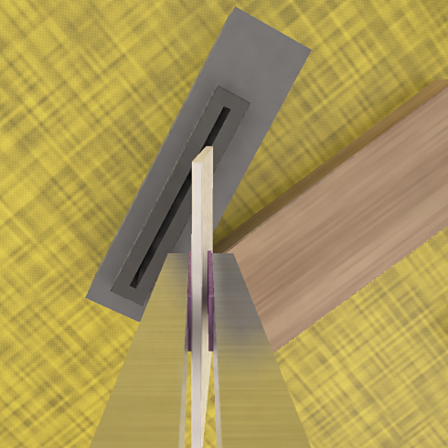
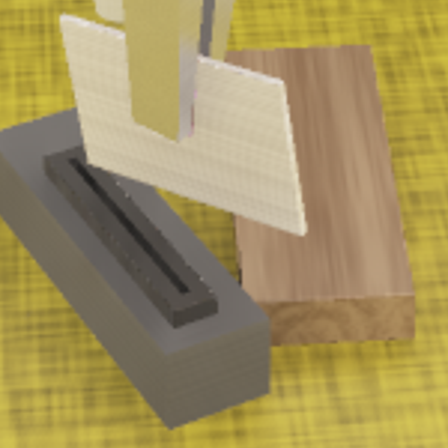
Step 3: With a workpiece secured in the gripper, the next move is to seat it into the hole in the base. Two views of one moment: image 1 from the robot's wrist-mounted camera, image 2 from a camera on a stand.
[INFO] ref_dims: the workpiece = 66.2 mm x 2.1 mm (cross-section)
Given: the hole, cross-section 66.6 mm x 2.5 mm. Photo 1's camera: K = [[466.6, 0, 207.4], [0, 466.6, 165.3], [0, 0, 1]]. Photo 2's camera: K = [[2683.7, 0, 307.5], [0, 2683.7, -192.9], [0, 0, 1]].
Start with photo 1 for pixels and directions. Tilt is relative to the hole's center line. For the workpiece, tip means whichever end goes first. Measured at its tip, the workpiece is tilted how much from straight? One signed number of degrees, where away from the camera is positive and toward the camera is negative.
+4°
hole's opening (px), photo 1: (179, 199)
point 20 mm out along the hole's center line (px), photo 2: (123, 157)
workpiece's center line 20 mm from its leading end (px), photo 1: (204, 274)
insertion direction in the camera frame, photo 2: [0.01, 0.89, 0.45]
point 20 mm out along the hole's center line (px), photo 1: (179, 215)
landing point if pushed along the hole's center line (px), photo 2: (196, 224)
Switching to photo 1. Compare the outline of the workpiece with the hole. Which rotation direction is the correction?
Clockwise
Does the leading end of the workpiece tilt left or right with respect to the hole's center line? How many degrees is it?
7° right
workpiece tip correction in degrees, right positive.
-7
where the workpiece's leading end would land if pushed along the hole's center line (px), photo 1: (207, 244)
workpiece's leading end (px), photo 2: (195, 197)
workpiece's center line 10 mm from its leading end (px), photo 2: (189, 166)
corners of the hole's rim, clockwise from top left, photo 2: (67, 160), (76, 157), (190, 290), (181, 293)
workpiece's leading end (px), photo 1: (208, 252)
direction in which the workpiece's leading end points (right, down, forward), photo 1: [0.06, -0.11, 0.99]
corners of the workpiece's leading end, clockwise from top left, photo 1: (206, 148), (213, 148), (211, 351), (205, 351)
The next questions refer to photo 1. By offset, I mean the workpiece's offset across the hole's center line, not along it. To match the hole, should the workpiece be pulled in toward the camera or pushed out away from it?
Pulled in
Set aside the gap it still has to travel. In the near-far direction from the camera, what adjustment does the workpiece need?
Move it nearer the camera.
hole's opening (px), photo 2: (126, 223)
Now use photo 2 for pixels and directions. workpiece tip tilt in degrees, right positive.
7
